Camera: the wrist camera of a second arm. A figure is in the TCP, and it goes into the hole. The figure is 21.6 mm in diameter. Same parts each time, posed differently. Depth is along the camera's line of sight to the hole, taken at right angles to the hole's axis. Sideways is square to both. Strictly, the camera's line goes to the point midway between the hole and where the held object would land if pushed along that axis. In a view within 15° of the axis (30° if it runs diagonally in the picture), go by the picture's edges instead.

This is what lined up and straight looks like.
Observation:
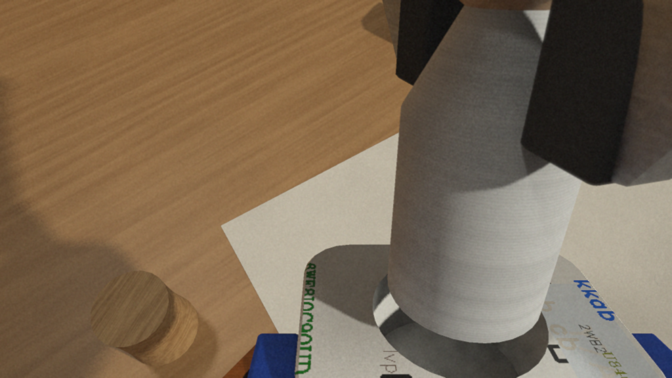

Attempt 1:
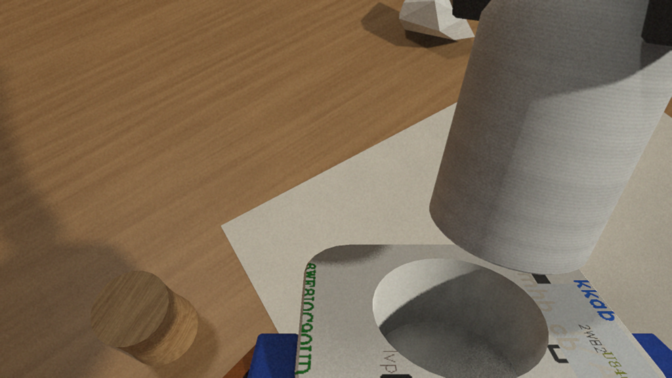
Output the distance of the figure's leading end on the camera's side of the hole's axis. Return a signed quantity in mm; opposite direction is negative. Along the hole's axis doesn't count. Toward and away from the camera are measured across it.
-4.1
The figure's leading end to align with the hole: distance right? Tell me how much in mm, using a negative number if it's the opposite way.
-4.1
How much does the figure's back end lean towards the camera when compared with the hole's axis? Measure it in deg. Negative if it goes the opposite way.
-3
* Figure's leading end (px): [504, 227]

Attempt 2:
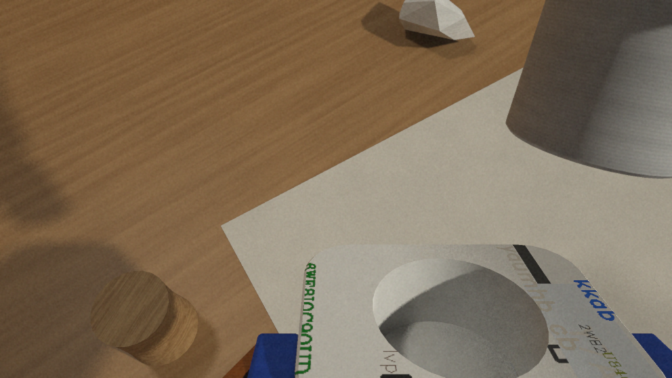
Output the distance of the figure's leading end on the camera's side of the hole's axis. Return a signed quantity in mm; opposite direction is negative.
-10.3
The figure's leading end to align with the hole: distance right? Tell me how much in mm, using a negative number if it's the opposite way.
-11.4
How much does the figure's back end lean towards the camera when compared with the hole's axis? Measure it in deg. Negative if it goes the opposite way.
-5
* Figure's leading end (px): [588, 144]

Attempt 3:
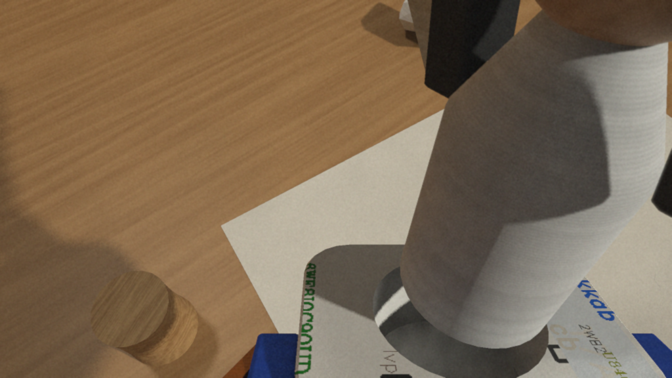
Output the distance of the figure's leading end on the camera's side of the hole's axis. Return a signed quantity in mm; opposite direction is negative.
-1.1
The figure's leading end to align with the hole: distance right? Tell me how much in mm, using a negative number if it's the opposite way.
-1.4
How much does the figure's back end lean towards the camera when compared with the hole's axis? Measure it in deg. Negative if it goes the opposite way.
13
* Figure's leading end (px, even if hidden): [472, 279]

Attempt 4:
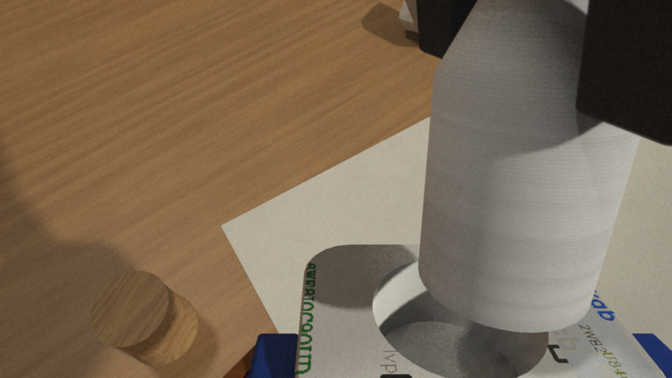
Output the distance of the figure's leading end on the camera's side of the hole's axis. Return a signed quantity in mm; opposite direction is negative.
1.6
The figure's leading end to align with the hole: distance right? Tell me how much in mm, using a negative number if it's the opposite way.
-4.6
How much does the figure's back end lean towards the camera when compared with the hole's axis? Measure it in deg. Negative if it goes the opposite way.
-3
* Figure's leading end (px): [498, 277]

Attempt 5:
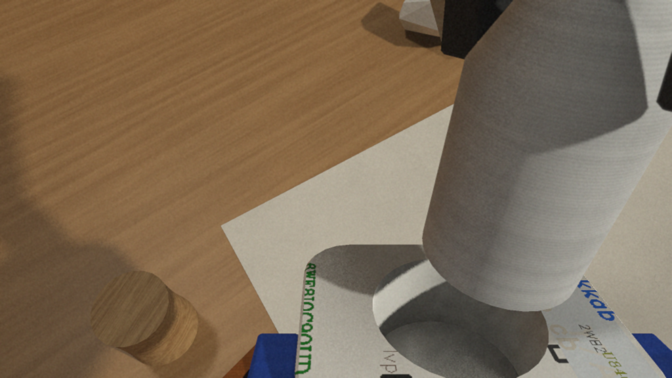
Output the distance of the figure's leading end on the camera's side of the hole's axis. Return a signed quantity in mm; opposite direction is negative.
-3.7
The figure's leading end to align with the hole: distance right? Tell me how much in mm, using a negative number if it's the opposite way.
-3.7
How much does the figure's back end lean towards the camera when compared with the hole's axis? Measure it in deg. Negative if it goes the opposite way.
6
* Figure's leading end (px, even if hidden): [495, 252]
